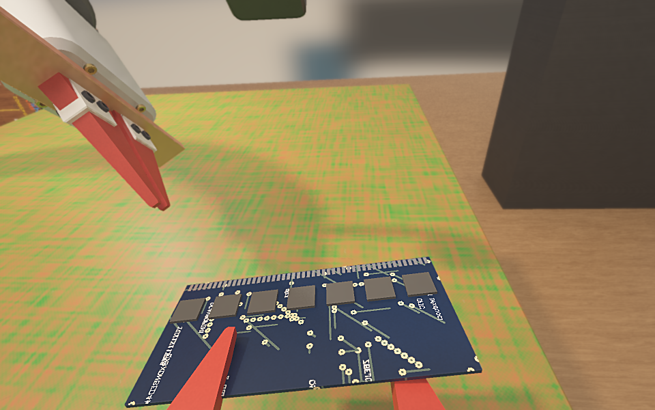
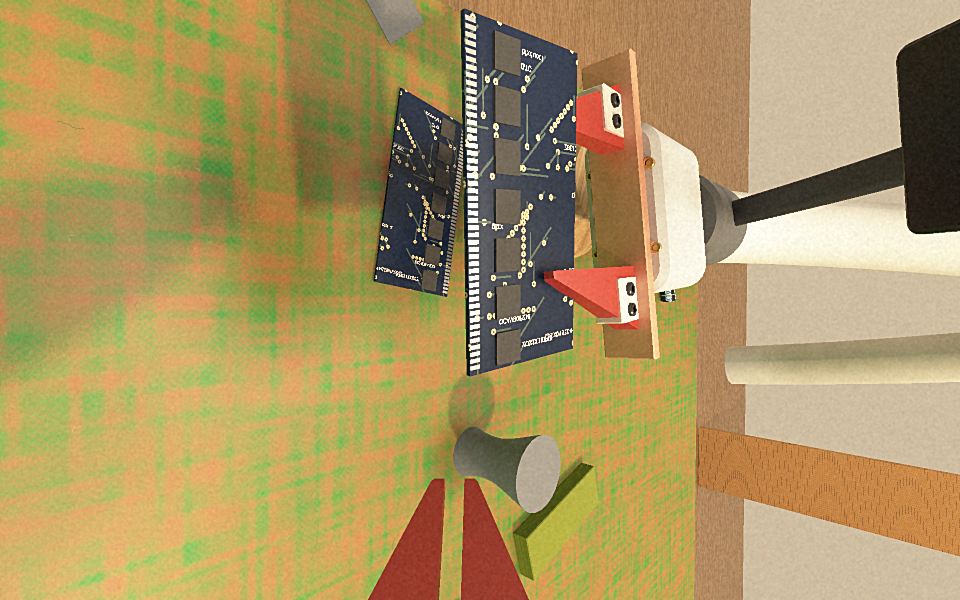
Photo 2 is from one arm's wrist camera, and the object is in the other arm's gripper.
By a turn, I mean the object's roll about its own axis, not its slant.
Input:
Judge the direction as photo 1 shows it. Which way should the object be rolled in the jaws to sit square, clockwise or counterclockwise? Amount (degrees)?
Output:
Clockwise, 8 degrees

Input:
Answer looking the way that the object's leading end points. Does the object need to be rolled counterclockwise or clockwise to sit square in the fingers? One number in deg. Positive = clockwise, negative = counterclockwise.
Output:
+8
